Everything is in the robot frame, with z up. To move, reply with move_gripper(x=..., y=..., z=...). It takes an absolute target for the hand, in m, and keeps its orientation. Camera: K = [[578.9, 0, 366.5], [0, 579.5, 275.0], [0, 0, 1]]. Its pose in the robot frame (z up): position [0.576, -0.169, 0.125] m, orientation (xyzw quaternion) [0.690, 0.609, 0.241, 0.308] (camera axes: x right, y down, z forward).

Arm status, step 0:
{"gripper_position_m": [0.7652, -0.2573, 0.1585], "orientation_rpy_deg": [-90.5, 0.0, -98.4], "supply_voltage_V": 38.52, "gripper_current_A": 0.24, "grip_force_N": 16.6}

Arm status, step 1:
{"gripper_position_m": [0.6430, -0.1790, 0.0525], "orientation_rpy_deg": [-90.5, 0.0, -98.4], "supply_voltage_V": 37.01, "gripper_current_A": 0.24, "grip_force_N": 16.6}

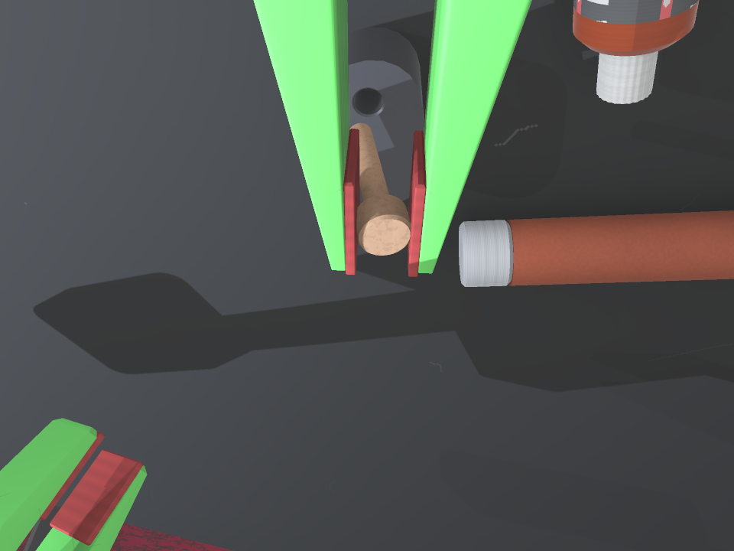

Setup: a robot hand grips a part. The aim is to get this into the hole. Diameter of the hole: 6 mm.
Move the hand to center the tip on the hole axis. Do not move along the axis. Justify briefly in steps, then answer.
Now at [0.6430, -0.1790, 0.0525]
Move by [0.0008, 0.0010, 0.0000]
x: 0.6430 + 0.0008 = 0.6438
y: -0.1790 + 0.0010 = -0.1780
z: 0.0525 + 0.0000 = 0.0525
Final answer: move_gripper(x=0.6438, y=-0.1780, z=0.0525)
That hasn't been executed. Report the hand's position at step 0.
[0.7652, -0.2573, 0.1585]
